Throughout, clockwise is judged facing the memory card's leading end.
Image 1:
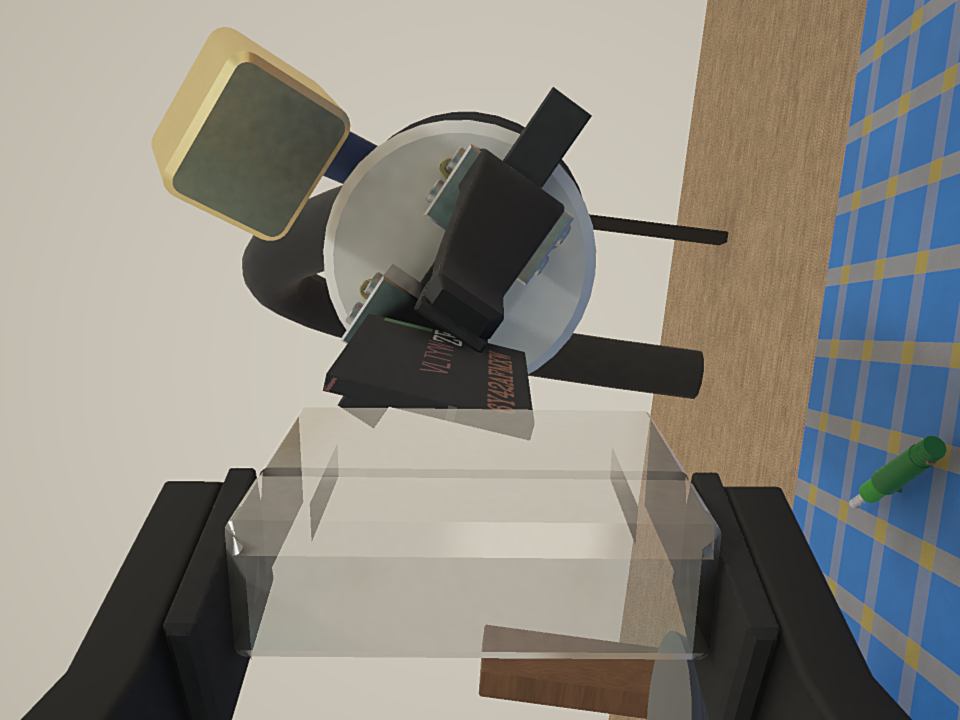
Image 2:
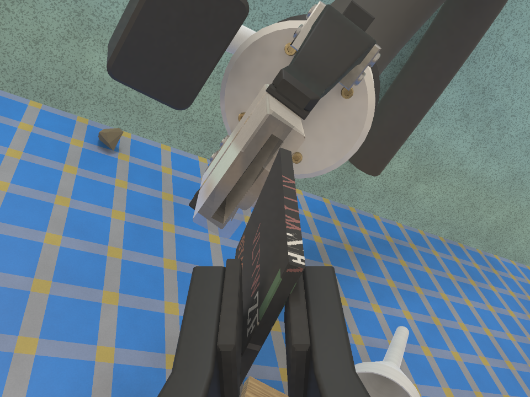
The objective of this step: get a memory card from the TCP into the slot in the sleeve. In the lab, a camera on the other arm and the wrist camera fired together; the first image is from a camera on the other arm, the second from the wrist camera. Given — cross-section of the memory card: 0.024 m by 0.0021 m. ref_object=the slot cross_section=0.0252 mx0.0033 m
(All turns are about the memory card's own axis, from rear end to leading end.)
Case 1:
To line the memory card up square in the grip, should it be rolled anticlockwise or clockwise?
Clockwise
